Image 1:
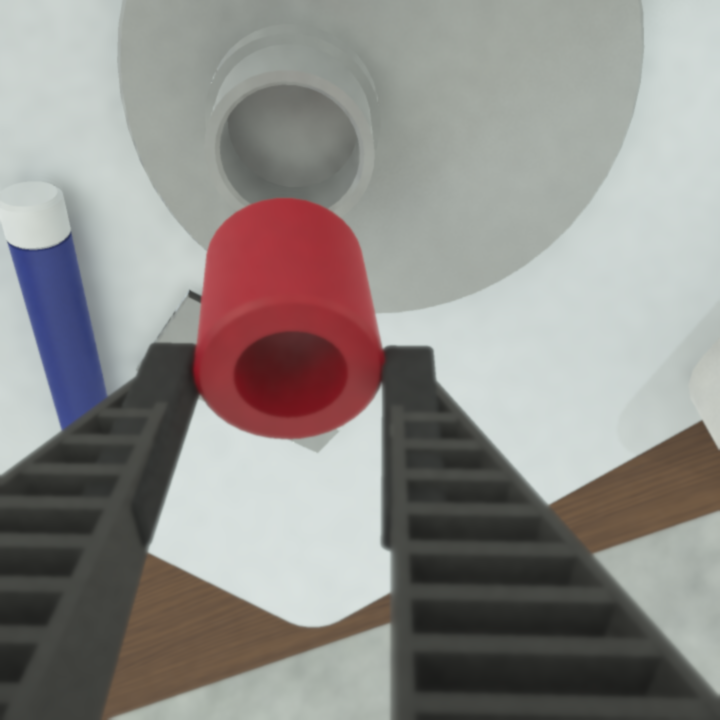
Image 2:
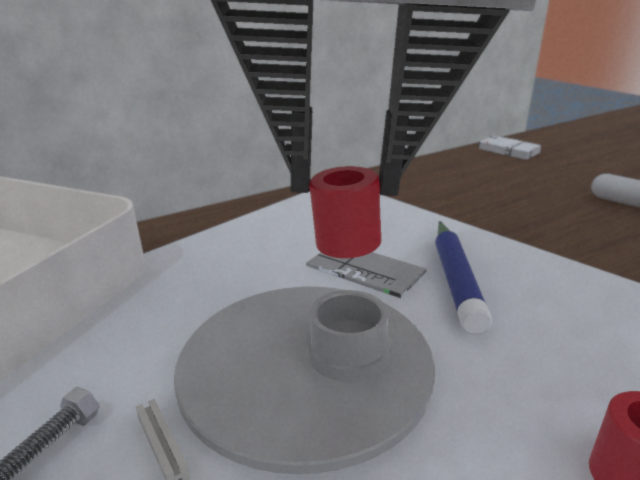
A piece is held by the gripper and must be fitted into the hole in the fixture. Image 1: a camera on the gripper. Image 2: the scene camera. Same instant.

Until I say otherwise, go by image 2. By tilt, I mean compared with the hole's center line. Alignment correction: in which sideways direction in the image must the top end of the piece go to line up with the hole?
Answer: Right

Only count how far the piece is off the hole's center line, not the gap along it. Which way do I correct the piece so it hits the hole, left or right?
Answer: right

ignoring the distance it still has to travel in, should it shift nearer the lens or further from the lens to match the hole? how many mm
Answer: nearer the lens, 6.9 mm

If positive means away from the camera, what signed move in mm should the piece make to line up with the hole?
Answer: -6.9 mm
